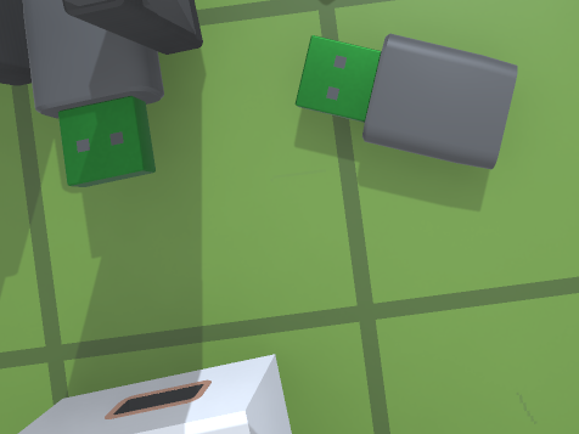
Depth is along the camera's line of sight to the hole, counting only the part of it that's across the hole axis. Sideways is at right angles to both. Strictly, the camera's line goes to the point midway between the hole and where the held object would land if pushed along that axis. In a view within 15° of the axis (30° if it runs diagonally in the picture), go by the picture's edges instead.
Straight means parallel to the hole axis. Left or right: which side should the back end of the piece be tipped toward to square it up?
Left

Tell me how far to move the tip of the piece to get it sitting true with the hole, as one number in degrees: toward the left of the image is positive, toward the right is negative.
-3°

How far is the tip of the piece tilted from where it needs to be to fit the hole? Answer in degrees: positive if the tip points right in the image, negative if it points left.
-3°

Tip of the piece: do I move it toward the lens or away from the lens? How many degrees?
Away from the lens, 7°
